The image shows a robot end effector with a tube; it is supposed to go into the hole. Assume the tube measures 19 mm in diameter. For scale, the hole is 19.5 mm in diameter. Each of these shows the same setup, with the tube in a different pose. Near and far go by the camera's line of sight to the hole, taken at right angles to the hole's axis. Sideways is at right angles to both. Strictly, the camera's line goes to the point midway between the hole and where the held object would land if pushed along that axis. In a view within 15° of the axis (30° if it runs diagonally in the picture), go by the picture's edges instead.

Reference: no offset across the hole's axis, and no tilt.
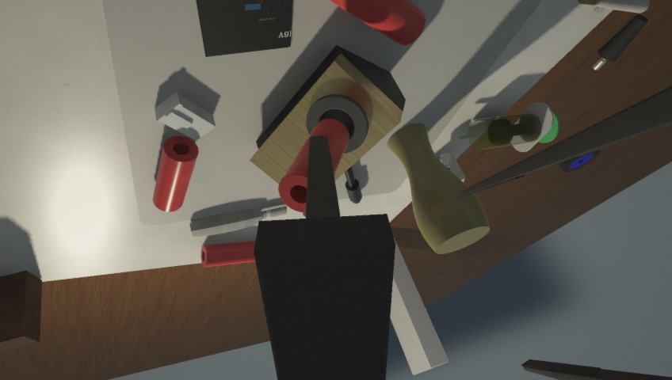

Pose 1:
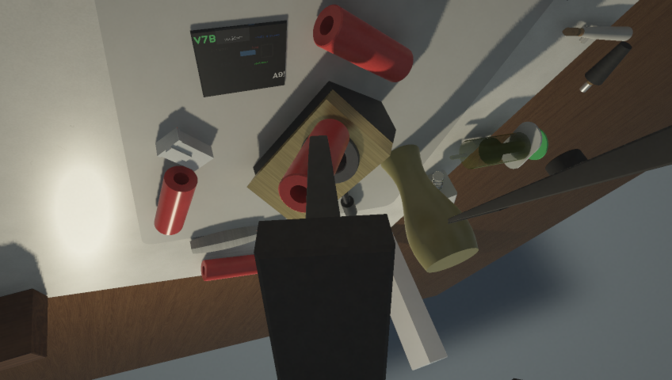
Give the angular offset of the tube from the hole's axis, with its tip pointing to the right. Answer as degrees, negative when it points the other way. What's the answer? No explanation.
0
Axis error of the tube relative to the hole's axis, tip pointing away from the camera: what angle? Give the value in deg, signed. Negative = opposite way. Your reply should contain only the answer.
1
